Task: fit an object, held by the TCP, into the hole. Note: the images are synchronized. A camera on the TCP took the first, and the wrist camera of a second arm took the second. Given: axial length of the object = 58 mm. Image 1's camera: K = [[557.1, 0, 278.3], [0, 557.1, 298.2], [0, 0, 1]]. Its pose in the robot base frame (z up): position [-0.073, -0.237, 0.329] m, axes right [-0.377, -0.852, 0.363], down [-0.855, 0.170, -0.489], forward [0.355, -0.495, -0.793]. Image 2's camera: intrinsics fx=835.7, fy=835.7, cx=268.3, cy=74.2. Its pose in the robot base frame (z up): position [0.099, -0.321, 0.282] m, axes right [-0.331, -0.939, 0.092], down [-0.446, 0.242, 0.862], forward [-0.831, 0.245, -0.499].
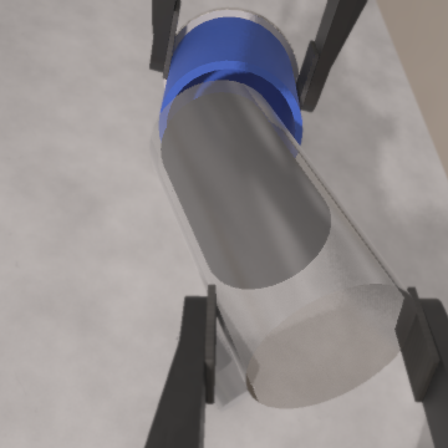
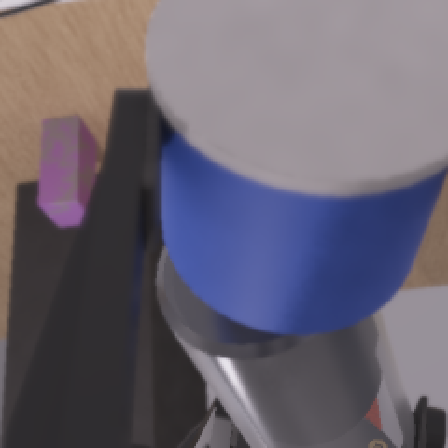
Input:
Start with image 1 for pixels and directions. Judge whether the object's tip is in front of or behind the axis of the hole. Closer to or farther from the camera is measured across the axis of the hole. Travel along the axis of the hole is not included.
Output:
in front
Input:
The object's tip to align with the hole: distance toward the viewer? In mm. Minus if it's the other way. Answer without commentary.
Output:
-2
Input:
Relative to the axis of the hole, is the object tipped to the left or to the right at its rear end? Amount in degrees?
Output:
right, 19°
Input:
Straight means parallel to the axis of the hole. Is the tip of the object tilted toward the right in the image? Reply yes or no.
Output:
no
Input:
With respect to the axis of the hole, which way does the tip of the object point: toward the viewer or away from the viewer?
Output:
toward
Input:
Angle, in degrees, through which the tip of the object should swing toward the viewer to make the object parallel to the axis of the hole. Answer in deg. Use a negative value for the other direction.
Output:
-3
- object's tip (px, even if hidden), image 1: (213, 141)
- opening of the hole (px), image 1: (231, 133)
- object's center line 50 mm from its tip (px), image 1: (312, 314)
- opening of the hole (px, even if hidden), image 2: (290, 216)
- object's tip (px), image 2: (254, 255)
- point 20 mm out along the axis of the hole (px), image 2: (275, 301)
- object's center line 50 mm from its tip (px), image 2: (330, 416)
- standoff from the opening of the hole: 7 mm
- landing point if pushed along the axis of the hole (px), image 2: (258, 222)
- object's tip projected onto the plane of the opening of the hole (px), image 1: (214, 125)
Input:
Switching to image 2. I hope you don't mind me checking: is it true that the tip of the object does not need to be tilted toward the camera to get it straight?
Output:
Yes
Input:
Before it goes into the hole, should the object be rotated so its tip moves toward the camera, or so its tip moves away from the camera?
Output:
It should be rotated so its tip moves away from the camera.
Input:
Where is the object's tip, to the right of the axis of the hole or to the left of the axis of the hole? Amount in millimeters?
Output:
left, 4 mm
